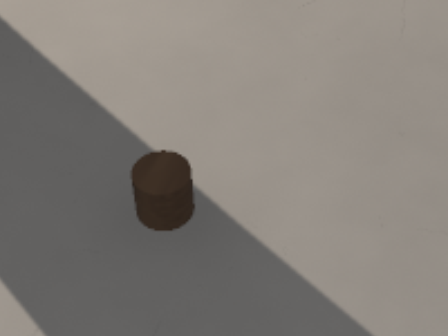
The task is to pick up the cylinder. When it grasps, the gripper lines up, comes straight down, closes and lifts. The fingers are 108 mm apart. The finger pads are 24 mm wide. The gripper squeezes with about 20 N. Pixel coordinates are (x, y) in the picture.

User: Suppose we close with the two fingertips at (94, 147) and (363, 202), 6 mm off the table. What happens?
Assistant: A finger catches its edge, and pushes it aside.
